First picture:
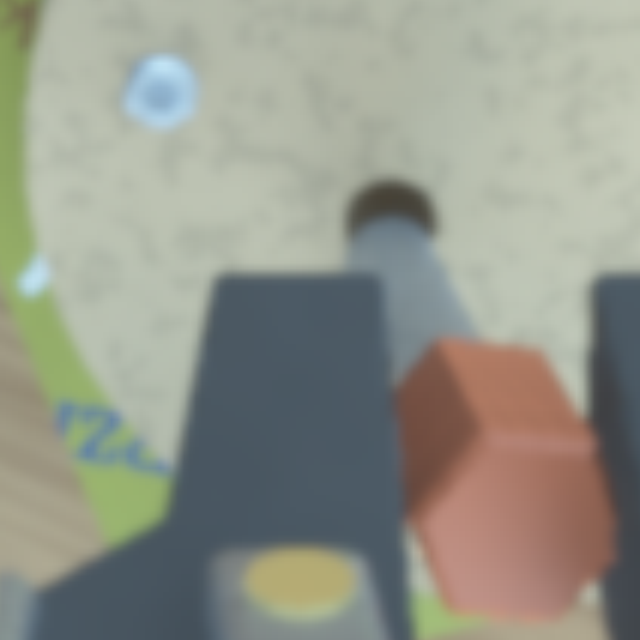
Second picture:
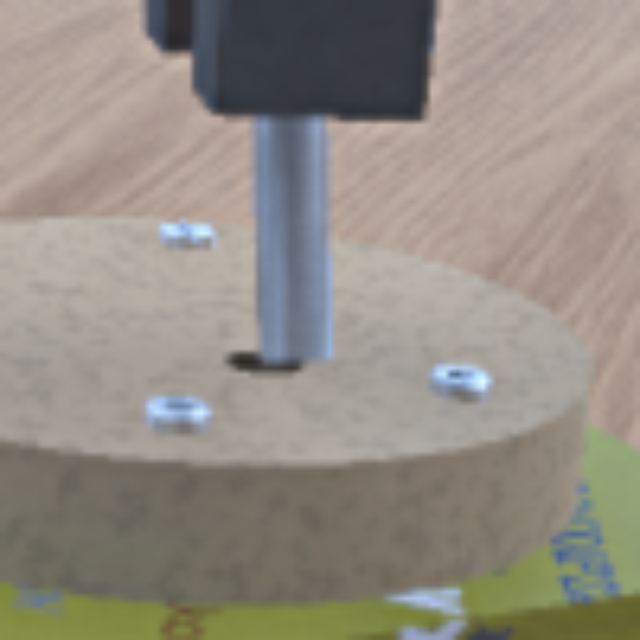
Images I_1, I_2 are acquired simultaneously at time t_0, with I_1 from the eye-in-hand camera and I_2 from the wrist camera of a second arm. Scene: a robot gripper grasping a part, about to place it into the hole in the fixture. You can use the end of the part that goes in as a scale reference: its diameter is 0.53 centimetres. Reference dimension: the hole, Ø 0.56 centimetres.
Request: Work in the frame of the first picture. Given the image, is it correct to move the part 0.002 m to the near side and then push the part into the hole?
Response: No. Tilt the part's back end 9° left and 3° to the far side, pivoting on its tip. Then make that move, and slide it straight in.
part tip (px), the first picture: (389,260)
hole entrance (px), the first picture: (390,222)
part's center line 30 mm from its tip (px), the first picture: (502,490)
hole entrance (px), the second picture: (264,363)
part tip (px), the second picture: (296,355)
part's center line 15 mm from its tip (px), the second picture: (290,147)
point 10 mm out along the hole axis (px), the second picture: (275,228)
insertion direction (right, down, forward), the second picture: [-0.06, 0.87, 0.49]
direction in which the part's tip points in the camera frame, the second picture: [0.04, 0.93, 0.37]
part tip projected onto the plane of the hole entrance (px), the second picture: (295,363)
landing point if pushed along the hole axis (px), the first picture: (388,256)

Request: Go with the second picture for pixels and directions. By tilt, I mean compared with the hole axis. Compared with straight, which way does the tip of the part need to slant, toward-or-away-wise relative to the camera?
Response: Away from the camera

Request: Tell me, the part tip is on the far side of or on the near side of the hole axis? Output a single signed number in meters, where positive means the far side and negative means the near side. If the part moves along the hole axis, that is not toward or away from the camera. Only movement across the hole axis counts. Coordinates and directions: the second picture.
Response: 0.000

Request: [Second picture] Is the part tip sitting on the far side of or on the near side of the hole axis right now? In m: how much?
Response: 0.000 m
